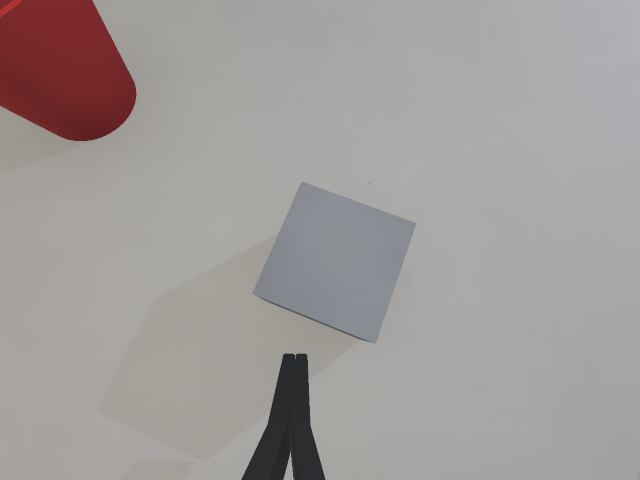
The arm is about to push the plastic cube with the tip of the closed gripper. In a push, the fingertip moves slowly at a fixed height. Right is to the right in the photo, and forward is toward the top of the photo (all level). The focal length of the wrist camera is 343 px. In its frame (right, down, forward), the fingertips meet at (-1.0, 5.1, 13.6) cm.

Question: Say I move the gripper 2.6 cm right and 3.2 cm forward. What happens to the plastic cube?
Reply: It slides, and turns counterclockwise by about 30° (seen from above).

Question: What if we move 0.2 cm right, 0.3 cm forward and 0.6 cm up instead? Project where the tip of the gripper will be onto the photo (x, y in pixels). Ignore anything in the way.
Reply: (301, 362)

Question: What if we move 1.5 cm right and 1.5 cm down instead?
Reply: (332, 365)
